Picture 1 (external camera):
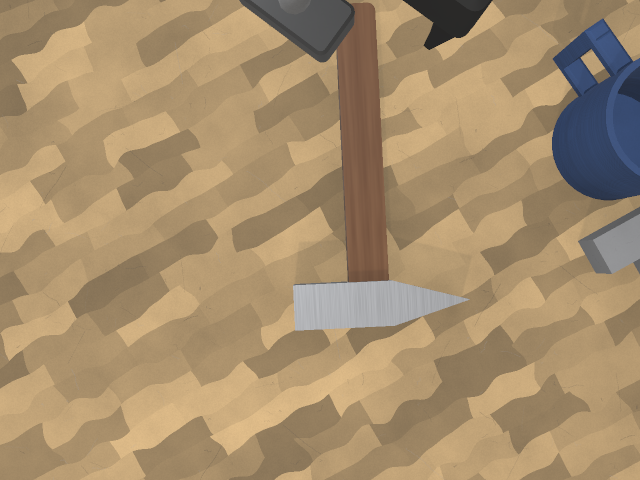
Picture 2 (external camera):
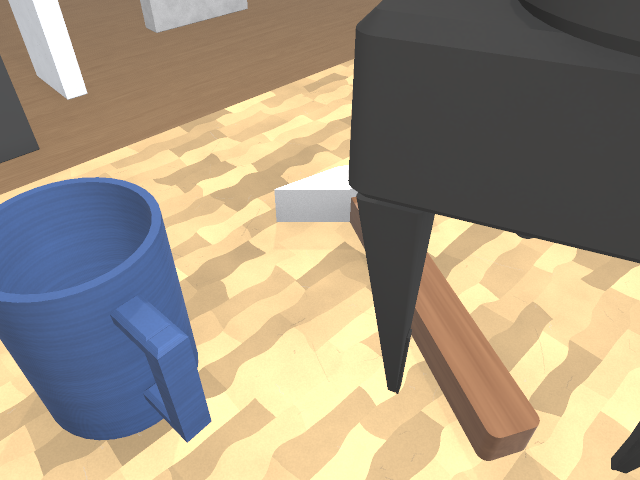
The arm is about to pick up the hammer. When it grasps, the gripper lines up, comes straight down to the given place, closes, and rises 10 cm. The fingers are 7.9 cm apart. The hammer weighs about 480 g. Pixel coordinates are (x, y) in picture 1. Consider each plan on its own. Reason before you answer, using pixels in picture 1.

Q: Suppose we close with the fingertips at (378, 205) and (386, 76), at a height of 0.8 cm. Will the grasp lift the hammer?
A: Way in: a finger hits the hammer at (376, 205).
Answer: No

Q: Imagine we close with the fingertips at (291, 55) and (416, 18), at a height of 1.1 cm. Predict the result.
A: Way in: clear.
The fingers overlap it by 0.9 cm from their tips.
Width at the pads: 2.5 cm
Once gripped, the pads press on it about 15° from head-on.
Weight: about 480 g
Center of mass: (363, 287), 15.2 cm horizontally from the middle of where it's gripped
That's more twist than the pads can resist.
Answer: It swings in the fingers, since they grip too far from its center of mass.
